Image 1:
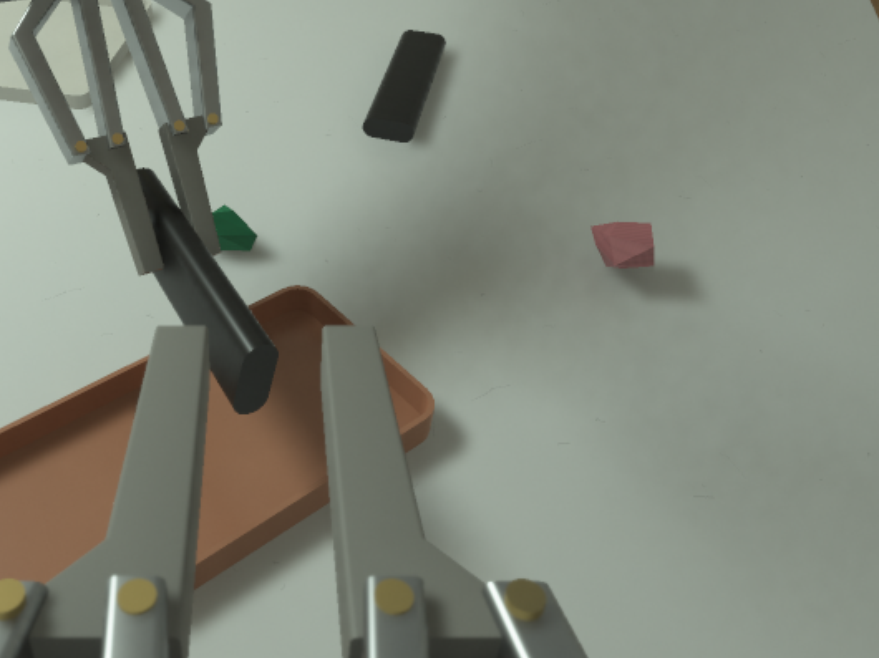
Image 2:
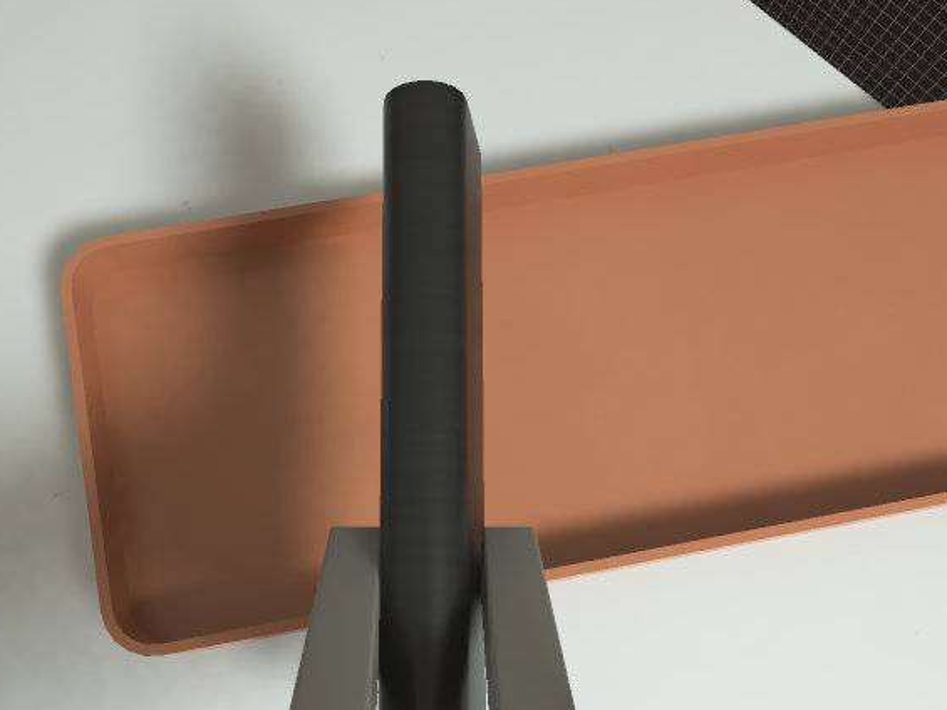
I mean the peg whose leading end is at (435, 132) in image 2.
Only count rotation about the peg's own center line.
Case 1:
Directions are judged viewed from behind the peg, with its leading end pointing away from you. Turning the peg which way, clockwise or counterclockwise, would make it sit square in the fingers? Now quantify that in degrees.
Clockwise, 10.4°
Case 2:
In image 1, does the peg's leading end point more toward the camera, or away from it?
Toward
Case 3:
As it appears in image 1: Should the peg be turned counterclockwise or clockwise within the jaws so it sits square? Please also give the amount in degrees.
Counterclockwise, 10.4°
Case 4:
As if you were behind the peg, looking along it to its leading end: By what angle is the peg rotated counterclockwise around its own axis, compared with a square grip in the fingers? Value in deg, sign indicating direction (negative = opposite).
10.4
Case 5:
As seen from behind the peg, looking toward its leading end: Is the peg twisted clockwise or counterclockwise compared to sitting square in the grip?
Counterclockwise
